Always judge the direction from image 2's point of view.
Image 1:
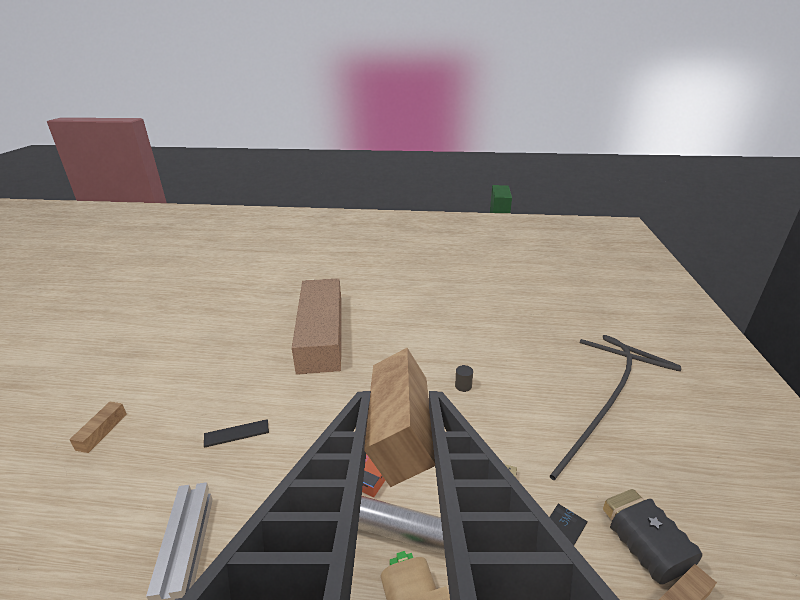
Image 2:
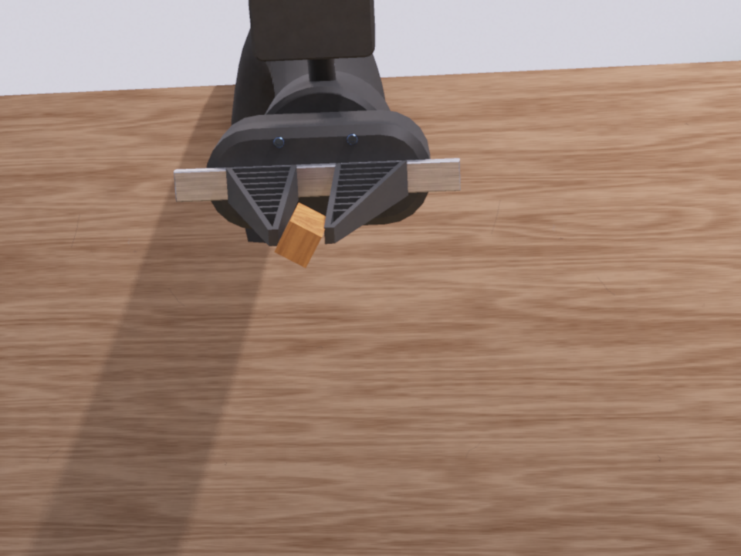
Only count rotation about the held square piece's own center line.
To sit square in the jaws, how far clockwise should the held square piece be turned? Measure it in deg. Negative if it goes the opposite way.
-30
